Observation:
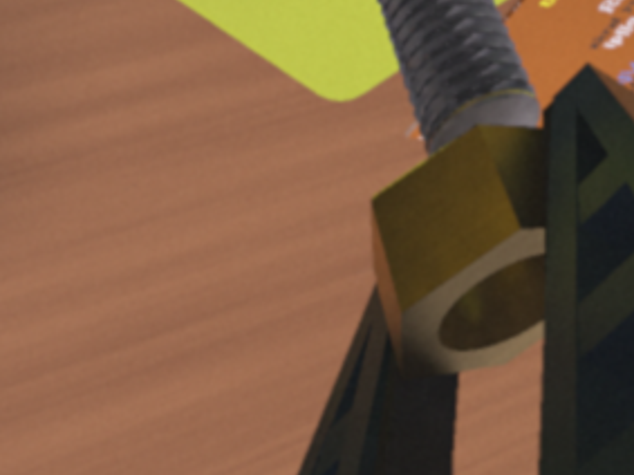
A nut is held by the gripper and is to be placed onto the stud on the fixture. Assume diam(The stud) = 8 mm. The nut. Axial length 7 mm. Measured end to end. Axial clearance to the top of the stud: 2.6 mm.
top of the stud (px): [487, 135]
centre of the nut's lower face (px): [472, 193]
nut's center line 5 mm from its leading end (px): [500, 271]
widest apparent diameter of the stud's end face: 122 px
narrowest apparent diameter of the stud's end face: 60 px
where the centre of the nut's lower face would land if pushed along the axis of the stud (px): [459, 156]

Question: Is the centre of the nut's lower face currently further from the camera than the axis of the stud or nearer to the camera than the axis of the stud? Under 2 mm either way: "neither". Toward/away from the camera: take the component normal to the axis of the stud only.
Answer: neither

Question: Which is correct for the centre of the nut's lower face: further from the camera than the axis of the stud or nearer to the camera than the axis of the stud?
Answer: further

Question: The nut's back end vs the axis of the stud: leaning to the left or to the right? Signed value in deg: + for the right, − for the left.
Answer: 1

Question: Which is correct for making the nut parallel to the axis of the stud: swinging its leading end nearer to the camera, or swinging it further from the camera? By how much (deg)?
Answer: nearer, 2 degrees
